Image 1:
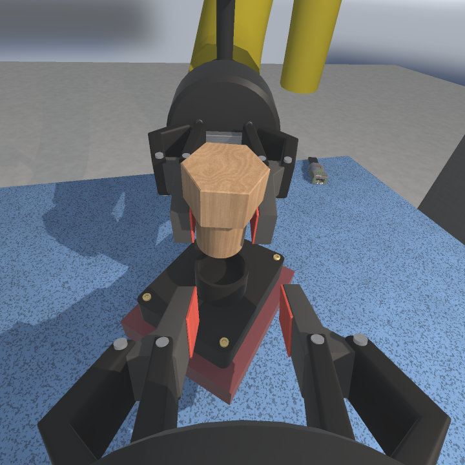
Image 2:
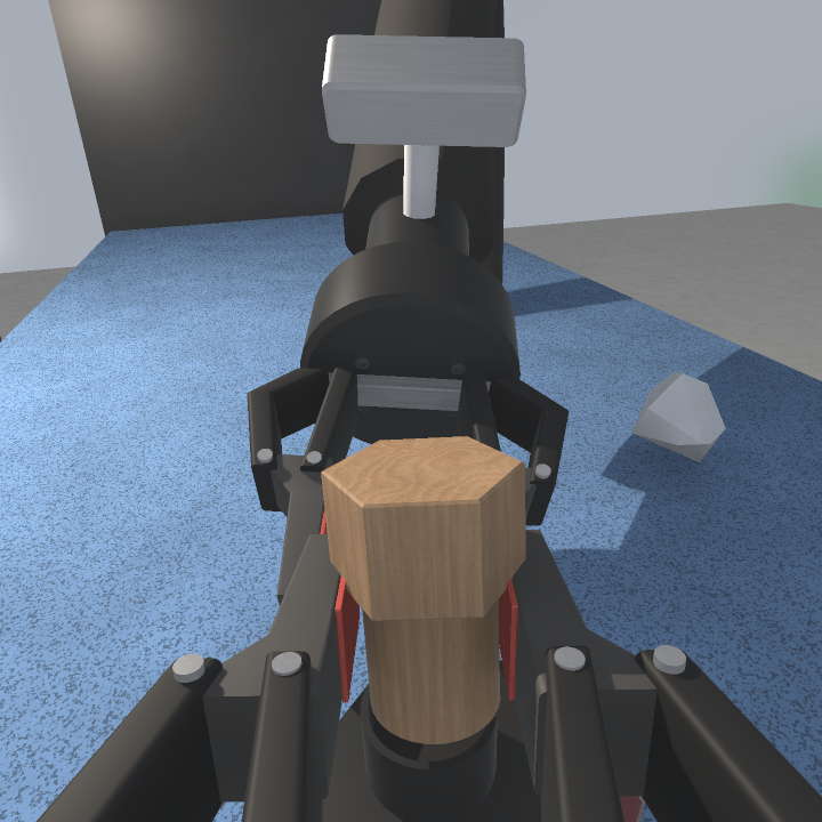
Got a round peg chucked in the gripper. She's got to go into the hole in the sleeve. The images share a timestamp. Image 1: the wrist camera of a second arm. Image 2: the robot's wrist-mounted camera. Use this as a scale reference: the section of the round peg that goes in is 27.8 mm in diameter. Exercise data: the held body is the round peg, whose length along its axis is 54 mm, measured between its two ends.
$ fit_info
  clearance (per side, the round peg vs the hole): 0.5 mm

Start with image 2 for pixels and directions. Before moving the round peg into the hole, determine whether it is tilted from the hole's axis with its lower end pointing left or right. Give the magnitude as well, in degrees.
Right, 1°
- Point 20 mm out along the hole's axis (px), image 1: (223, 241)
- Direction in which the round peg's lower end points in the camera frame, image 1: [-0.08, 0.63, 0.78]
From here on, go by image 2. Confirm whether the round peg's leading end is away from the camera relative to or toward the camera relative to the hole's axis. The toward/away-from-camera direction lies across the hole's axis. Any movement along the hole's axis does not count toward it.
Toward
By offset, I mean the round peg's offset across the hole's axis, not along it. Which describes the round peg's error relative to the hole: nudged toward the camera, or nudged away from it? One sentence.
It's nudged toward the camera.
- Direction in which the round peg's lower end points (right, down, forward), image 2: [0.06, 0.96, 0.27]
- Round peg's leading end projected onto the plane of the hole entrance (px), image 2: (436, 738)
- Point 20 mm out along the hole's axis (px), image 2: (426, 641)
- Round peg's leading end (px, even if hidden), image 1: (220, 240)
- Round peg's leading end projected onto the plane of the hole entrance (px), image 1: (219, 254)
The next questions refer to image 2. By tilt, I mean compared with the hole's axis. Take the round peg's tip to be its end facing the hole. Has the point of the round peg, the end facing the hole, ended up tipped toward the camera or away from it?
Toward the camera
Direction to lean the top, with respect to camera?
Toward the camera.
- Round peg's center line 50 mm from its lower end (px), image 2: (423, 486)
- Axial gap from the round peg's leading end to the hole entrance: 0.0119 m
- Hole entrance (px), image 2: (428, 705)
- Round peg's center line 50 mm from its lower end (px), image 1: (225, 173)
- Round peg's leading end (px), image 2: (435, 701)
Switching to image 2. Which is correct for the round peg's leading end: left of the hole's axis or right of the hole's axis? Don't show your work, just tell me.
Right
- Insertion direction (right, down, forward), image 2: [0.04, 0.90, 0.43]
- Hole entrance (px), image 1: (222, 265)
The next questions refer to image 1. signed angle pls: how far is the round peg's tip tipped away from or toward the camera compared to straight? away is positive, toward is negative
+9°
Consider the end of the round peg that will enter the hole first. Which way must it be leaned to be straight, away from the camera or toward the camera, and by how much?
Toward the camera, 9°
